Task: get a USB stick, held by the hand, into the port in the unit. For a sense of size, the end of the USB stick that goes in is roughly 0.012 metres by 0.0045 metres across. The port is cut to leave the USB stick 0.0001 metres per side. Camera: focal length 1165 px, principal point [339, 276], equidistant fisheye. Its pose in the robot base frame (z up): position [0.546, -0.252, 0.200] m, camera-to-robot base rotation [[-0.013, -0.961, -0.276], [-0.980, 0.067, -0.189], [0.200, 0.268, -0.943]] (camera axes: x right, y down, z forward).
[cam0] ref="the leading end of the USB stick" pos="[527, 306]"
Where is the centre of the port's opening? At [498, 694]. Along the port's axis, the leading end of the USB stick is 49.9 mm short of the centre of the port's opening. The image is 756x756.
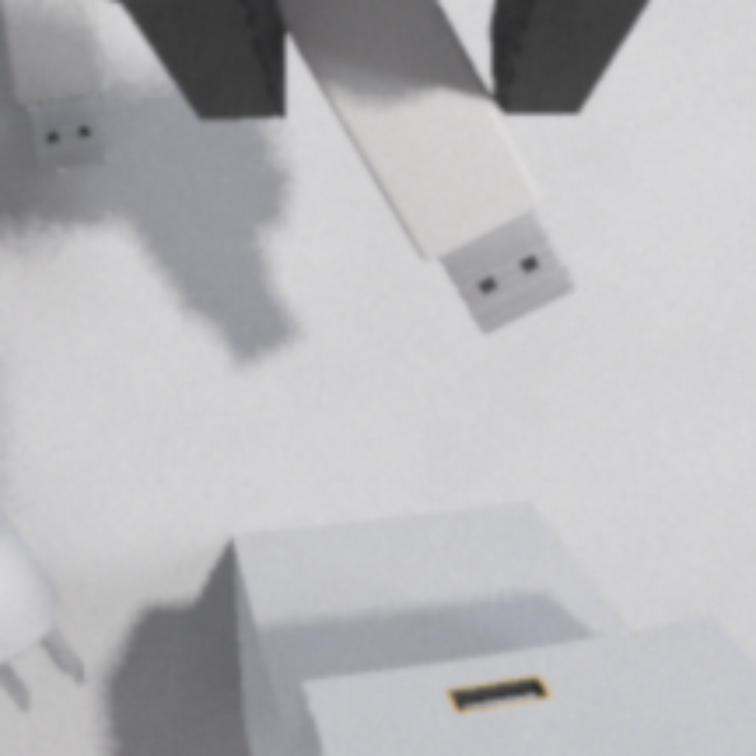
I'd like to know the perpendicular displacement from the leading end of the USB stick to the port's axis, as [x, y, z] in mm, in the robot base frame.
[0.0, 3.3, 6.0]

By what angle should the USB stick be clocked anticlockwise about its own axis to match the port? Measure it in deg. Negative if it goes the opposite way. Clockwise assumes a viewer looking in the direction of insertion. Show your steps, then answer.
Across its tip, its midline runs from [481, 329] to [573, 282]
Matched to the port, that would run from [484, 334] to [570, 278]
So it's rolled about 14° clockwise
=> 14

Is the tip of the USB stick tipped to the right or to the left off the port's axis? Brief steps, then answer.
Tip at [527, 306]
30 mm back along its center line: [403, 84]
If it were straight, that would be at [533, 45]
The difference has a component of 127.0 px to the left
At about 9.23 px/mm, that's 127.0 / 9.23 = 13.8 mm
Its rear end leans asin(13.8 / 30) = 27° that way, so its tip points to the right
=> Right

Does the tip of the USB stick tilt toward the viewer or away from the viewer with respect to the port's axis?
Away

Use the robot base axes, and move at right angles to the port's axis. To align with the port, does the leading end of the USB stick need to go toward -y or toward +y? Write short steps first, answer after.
Move to the right ≈ -1.0 mm, along [0.00, -0.93, 0.35]
Move away from the viewer ≈ -6.8 mm, along [0.00, -0.35, -0.93]
y: -1.0 × -0.93 + -6.8 × -0.35 = 3.3 mm
=> +y

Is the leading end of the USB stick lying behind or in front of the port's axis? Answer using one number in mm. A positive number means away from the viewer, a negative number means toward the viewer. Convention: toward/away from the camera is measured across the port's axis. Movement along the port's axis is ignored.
6.8

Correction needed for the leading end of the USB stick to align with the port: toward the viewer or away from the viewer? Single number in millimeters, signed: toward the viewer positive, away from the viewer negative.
6.8

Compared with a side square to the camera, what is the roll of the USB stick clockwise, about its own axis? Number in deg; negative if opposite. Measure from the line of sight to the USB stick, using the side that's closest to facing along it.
5

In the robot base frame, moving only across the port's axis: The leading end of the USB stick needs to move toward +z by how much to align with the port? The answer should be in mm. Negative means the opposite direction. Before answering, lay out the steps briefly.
Move to the right ≈ -1.0 mm, along [0.00, -0.93, 0.35]
Move away from the viewer ≈ -6.8 mm, along [0.00, -0.35, -0.93]
z: -1.0 × 0.35 + -6.8 × -0.93 = 6.0 mm
=> 6.0

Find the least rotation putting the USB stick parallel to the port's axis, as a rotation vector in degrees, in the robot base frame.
[0, 1, -30]

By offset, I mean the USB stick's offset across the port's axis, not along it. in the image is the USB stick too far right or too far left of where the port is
too far right

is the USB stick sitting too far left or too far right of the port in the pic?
too far right

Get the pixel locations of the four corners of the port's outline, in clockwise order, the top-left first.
[447, 691], [537, 676], [550, 697], [458, 712]

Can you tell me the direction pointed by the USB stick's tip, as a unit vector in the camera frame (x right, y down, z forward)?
[0.50, 0.79, 0.35]
